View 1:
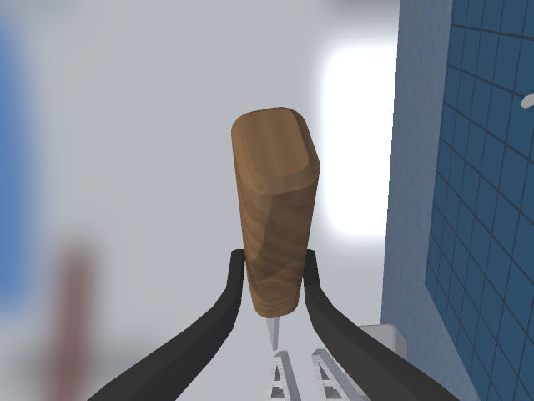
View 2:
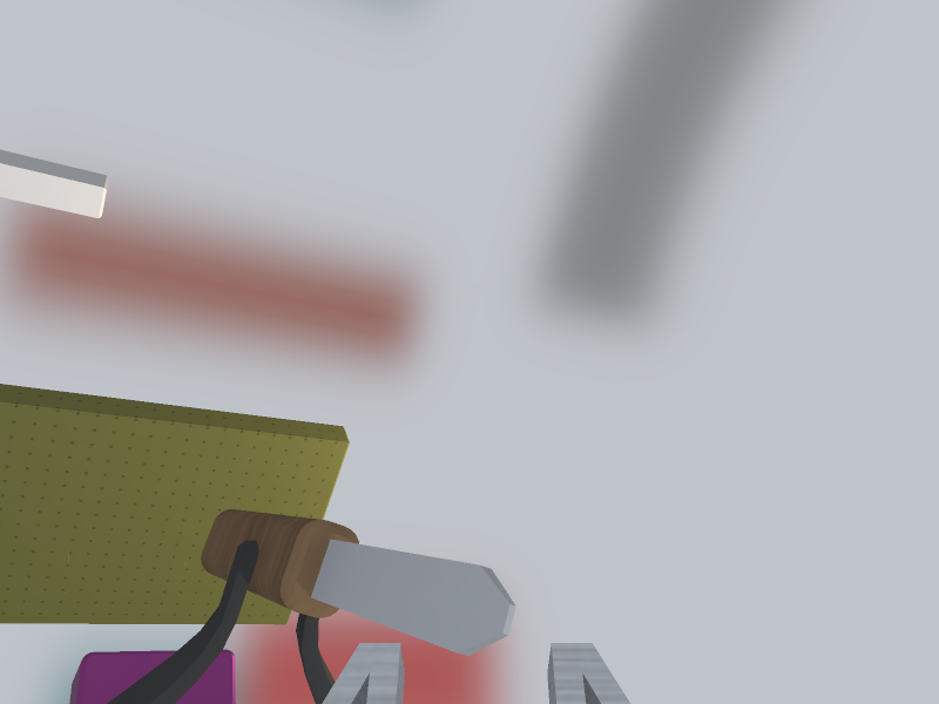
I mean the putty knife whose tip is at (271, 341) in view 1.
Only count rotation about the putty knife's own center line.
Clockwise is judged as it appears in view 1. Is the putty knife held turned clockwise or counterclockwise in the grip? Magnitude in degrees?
counterclockwise, 14°
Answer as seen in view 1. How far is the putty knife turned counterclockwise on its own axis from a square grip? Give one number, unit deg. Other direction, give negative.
+14
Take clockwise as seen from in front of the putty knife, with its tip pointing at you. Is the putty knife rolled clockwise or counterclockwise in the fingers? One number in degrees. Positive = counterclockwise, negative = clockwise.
-14
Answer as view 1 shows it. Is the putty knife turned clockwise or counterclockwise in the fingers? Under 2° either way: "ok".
counterclockwise
